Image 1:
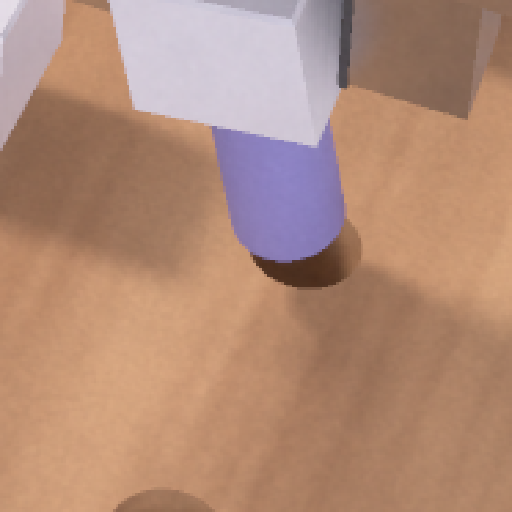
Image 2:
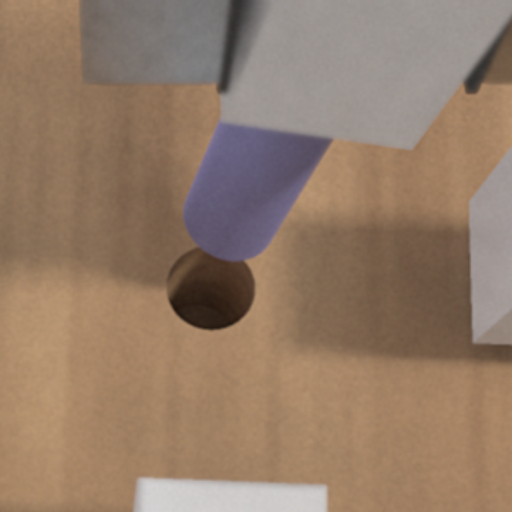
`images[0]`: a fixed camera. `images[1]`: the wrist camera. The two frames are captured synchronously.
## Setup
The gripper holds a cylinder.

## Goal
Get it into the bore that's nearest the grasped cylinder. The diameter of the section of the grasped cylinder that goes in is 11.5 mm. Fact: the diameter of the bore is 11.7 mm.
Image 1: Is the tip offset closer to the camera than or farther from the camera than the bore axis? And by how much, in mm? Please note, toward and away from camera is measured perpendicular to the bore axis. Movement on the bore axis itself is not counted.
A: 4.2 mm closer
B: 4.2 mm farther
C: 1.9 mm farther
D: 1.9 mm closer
A
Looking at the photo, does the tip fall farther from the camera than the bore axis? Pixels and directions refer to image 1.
No
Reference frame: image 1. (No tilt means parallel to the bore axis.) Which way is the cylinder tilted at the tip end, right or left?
Right
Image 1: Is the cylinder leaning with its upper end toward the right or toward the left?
Its upper end is leaning toward the left.
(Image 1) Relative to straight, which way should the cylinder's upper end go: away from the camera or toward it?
Its upper end should go away from the camera.
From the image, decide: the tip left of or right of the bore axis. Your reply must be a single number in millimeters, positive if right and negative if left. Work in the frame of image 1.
-1.8
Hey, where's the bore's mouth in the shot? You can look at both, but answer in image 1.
(305, 244)
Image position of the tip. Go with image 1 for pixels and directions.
(290, 224)
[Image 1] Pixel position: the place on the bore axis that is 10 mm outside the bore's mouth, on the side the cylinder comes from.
(315, 181)
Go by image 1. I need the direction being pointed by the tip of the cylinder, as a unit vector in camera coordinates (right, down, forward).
[0.12, 0.63, 0.77]
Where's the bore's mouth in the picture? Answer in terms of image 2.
(210, 287)
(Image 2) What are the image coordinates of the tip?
(225, 227)
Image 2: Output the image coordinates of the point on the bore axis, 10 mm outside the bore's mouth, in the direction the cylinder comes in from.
(219, 253)
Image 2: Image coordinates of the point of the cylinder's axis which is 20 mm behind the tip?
(283, 113)
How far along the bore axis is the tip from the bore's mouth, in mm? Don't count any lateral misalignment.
7.9 mm
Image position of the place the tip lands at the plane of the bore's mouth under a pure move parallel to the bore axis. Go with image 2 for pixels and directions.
(217, 255)
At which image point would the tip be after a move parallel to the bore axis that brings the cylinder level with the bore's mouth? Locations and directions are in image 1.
(282, 273)
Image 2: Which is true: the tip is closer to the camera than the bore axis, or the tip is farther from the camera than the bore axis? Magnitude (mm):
4.6 mm farther
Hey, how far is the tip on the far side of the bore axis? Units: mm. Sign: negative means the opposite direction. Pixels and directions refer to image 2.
4.6
